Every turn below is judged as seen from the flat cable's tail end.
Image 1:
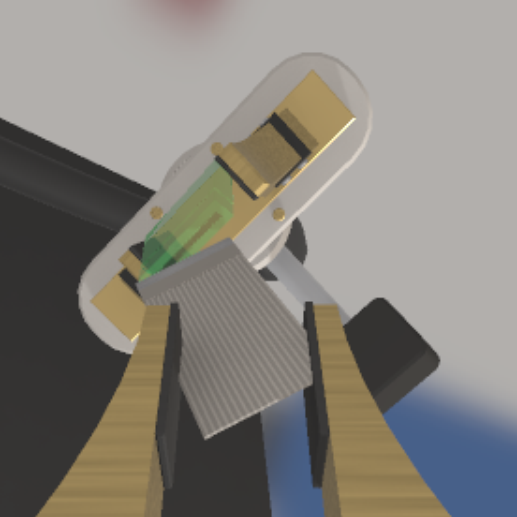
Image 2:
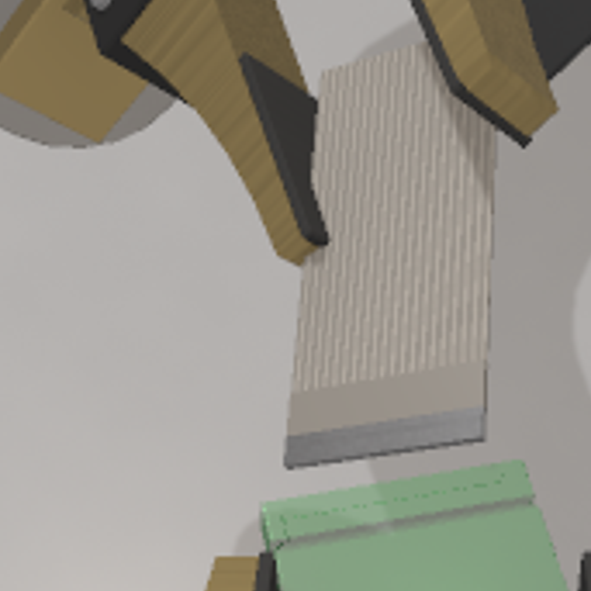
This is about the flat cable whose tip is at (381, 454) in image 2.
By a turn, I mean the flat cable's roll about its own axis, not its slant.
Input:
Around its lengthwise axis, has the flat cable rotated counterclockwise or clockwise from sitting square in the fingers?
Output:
counterclockwise

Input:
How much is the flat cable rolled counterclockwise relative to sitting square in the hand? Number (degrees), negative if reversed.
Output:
20
